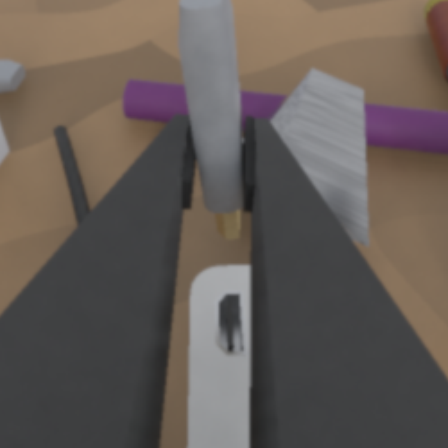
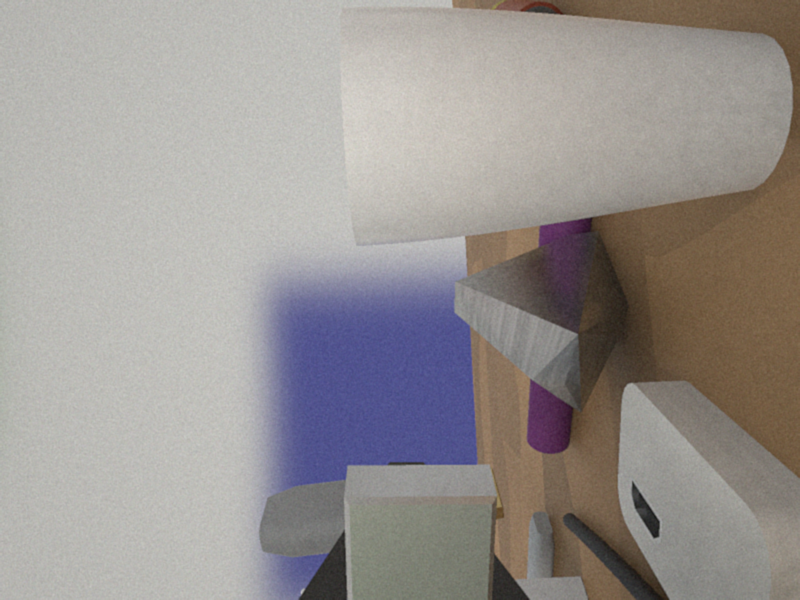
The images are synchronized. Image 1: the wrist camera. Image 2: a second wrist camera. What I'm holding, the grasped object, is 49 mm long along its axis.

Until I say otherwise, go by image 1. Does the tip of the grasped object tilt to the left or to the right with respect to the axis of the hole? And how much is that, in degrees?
right, 5.0 degrees
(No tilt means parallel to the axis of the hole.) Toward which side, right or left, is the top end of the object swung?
left
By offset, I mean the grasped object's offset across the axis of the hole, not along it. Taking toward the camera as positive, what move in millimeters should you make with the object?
8 mm
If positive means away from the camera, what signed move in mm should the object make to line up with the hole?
-8 mm
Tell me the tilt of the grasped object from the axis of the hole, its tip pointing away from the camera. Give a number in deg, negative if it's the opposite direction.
+0.4
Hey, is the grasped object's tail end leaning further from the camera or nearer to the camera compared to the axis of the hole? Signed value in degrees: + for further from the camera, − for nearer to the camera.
-0.4
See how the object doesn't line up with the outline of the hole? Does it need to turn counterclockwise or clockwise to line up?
counterclockwise
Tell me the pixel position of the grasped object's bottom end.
(229, 213)
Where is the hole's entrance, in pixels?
(230, 321)
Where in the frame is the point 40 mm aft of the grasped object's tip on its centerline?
(209, 43)
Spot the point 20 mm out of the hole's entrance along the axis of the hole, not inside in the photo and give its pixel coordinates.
(231, 268)
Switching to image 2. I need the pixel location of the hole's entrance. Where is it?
(644, 511)
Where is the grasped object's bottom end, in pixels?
(498, 495)
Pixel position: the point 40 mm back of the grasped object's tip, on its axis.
(309, 518)
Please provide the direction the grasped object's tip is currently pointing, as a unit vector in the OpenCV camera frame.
[0.99, -0.13, -0.02]
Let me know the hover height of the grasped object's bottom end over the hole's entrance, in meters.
0.028 m
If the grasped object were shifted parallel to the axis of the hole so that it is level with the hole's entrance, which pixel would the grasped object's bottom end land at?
(630, 489)
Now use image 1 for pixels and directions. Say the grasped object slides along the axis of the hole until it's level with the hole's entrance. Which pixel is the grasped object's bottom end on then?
(228, 290)
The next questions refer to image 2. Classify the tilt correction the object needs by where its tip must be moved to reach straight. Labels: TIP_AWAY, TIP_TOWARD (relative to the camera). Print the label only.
TIP_AWAY
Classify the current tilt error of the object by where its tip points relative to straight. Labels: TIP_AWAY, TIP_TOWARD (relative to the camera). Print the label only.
TIP_TOWARD
